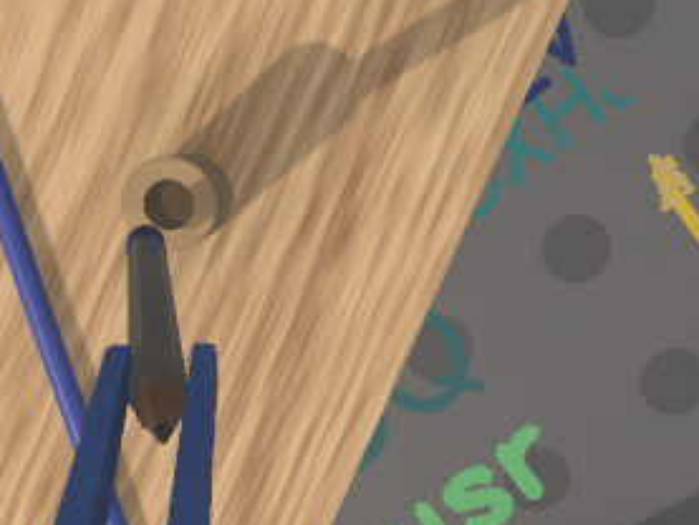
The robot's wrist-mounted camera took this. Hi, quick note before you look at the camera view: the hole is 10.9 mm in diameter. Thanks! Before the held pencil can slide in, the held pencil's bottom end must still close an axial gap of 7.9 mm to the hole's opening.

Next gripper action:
Tilt the held pencil's tail end 10.3 deg left and 5.9 deg up in the image, pivoting on its leading end. Shift the held pencil 3.8 mm right and 7.4 mm up in the image. Then guide it straight in.
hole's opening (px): (168, 204)
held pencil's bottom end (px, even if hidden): (145, 242)
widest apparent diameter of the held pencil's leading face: 28 px
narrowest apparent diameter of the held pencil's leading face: 28 px
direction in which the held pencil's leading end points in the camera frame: [-0.13, -0.29, 0.95]
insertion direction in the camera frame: [0.05, -0.19, 0.98]
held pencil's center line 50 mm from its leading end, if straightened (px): (96, 267)
